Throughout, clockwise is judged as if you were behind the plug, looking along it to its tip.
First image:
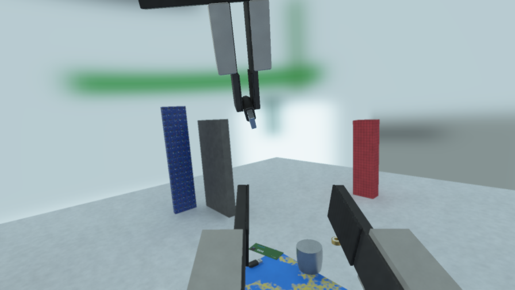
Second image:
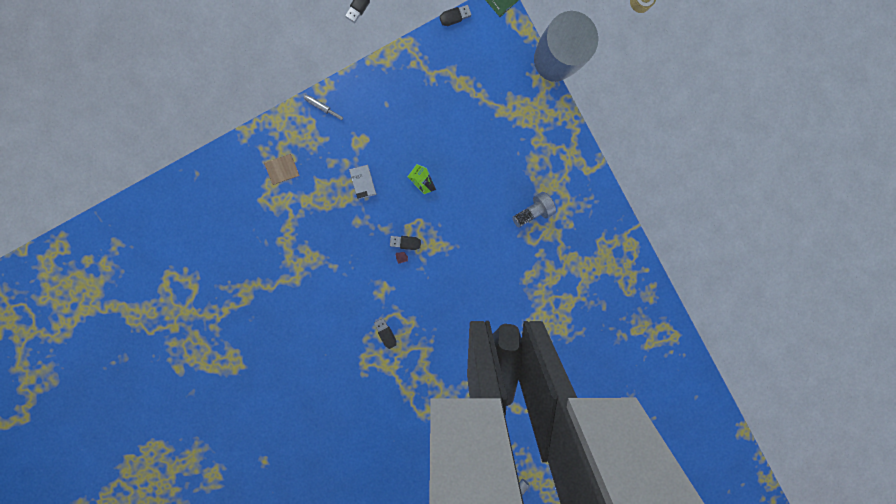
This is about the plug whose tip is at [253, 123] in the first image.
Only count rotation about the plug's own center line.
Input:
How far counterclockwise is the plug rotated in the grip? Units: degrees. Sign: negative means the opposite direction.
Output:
-9
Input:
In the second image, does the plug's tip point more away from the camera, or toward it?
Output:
Away
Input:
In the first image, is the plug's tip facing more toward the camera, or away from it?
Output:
Toward
